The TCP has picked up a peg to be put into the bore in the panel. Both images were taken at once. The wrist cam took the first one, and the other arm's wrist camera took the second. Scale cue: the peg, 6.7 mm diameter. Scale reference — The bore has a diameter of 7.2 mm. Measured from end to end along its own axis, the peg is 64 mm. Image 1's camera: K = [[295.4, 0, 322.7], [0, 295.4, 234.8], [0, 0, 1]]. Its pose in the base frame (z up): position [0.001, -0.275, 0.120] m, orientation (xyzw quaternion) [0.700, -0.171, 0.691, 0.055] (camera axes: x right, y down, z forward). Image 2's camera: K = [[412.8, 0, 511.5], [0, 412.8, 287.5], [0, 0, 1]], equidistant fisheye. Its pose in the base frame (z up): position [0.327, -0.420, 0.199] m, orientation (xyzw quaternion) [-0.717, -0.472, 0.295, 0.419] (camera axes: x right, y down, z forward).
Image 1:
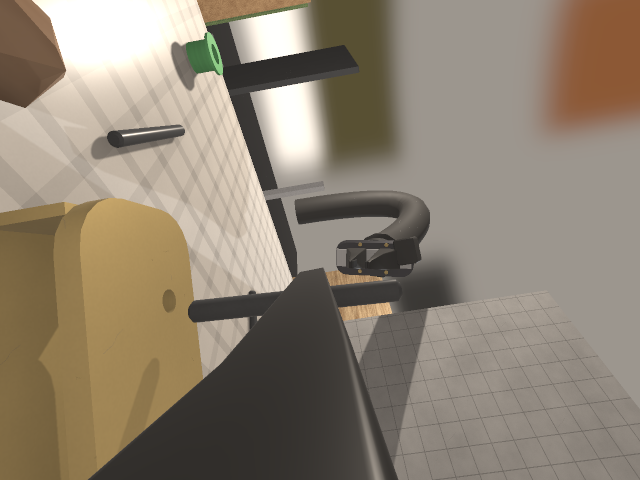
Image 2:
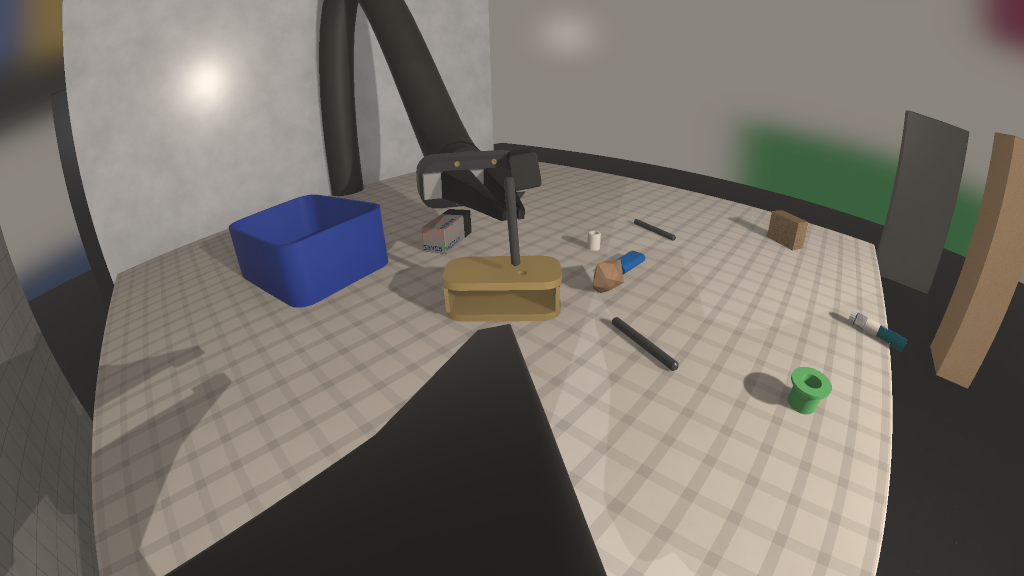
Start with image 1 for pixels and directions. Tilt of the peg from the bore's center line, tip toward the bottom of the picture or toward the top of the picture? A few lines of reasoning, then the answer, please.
Tip at (191, 311)
50 mm back along its center line: (354, 294)
If it were straight, that would be at (353, 286)
The difference has a component of 8.0 px toward the bottom of the picture
At about 3.4 px/mm, that's 8.0 / 3.4 = 2.4 mm
Its tail end leans asin(2.4 / 50) = 3° that way, so its tip points toward the top of the picture
Answer: up
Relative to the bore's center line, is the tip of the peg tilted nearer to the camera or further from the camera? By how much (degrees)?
1° nearer
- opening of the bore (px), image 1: (169, 301)
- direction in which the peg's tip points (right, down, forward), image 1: [-0.99, 0.11, 0.02]
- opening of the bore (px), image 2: (521, 272)
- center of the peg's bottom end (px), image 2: (515, 264)
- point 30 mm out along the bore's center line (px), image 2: (521, 234)
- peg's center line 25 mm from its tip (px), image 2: (513, 232)
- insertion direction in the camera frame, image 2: [0.03, 0.88, 0.47]
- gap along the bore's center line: 6.6 mm
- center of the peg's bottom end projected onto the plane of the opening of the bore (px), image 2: (516, 272)
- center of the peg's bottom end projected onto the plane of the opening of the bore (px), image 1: (170, 315)
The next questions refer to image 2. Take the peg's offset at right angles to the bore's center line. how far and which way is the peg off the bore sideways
4.2 mm left
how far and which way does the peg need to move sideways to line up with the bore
4.2 mm right
